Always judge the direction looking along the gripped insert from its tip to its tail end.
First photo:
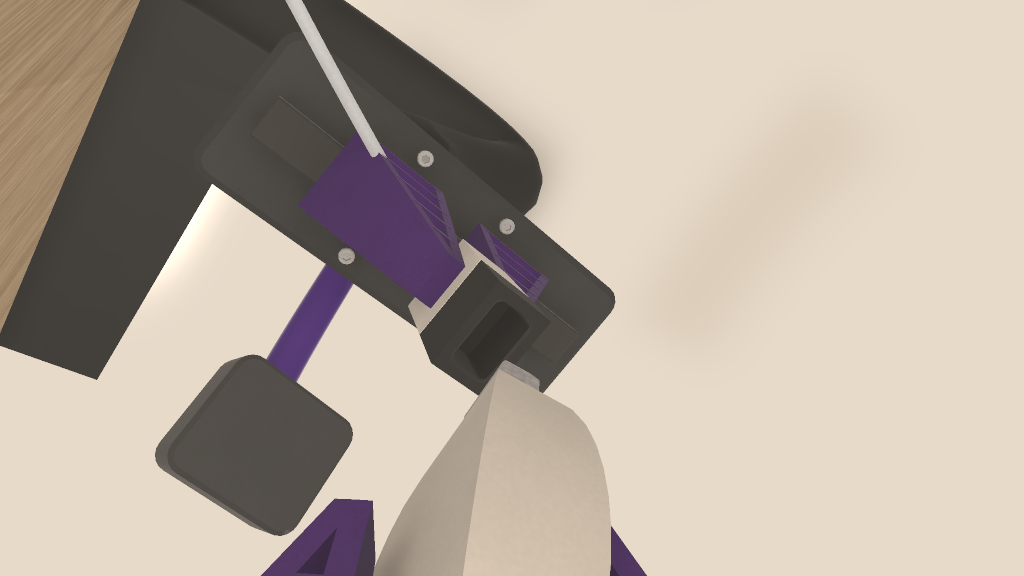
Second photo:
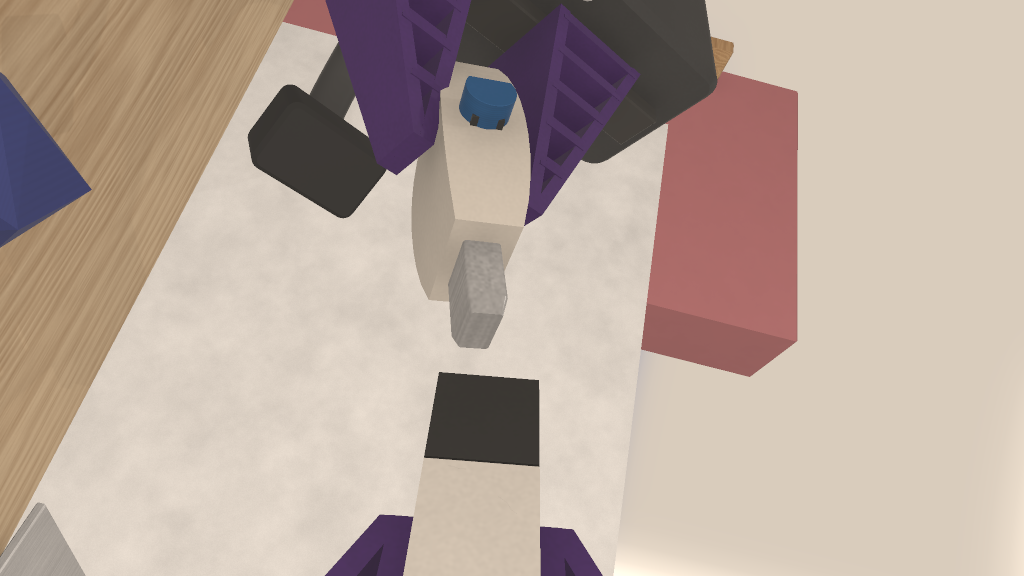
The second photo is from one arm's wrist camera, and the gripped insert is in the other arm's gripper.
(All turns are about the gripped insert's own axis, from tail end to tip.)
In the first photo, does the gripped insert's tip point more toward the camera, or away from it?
away
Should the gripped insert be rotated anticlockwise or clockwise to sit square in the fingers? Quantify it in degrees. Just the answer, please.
clockwise, 26°
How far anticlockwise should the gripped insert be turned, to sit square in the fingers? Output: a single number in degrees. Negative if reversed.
-26
